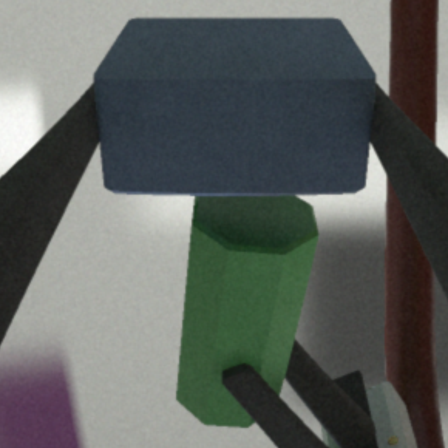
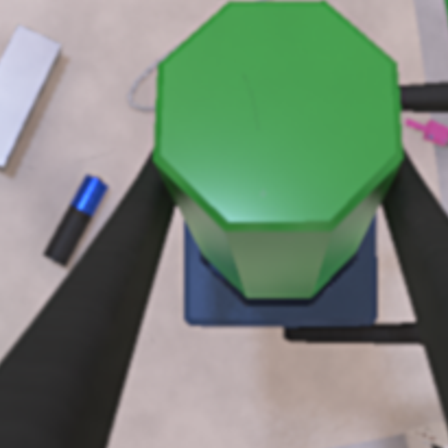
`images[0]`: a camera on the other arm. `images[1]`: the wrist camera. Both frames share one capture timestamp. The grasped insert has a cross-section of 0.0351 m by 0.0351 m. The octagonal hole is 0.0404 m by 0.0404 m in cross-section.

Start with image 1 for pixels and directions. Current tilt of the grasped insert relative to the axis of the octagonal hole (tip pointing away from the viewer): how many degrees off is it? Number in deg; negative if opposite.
0
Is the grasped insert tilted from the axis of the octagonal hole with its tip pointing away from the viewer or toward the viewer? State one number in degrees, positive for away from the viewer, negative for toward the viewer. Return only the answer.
0
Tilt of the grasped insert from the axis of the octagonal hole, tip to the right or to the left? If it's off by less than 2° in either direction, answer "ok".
right
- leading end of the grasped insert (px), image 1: (255, 212)
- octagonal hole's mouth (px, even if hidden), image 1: (254, 149)
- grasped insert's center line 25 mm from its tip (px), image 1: (245, 278)
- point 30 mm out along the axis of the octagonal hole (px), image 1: (252, 239)
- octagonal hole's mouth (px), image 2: (278, 228)
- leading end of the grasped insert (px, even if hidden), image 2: (278, 223)
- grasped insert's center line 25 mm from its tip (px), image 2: (278, 199)
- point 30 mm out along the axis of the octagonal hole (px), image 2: (278, 216)
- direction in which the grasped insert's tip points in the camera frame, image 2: [0.02, 0.36, 0.93]
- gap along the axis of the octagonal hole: 20 mm
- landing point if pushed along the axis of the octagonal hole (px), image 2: (278, 231)
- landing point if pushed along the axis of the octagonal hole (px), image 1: (256, 149)
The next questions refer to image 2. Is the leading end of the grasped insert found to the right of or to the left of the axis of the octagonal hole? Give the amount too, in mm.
0 mm
